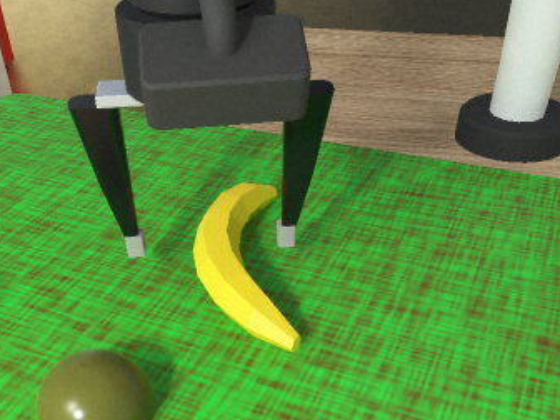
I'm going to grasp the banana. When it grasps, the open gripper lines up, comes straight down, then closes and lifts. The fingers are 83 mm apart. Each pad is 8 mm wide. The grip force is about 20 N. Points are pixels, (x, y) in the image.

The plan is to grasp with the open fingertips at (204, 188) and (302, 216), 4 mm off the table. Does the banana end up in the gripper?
Yes
